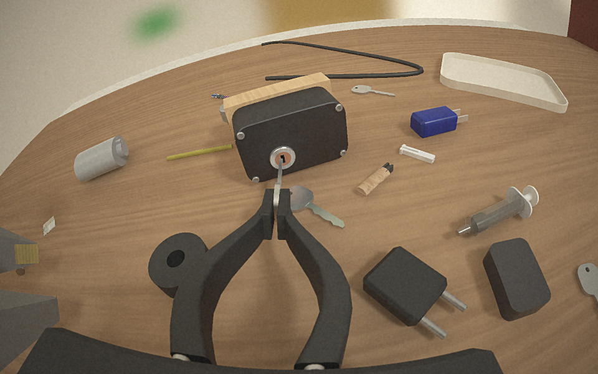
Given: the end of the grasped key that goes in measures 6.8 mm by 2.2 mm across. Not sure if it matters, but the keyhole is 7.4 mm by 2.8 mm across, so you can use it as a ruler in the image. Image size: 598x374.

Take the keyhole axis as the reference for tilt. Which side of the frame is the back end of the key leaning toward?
Left
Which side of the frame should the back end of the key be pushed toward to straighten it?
Right
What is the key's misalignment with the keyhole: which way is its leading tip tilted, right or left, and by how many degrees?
Right, 15 degrees
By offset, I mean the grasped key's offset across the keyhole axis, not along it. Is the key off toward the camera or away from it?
toward
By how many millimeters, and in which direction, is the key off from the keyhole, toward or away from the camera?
1.4 mm toward the camera
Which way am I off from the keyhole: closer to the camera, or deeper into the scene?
Closer to the camera.
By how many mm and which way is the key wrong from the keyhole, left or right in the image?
1.5 mm left
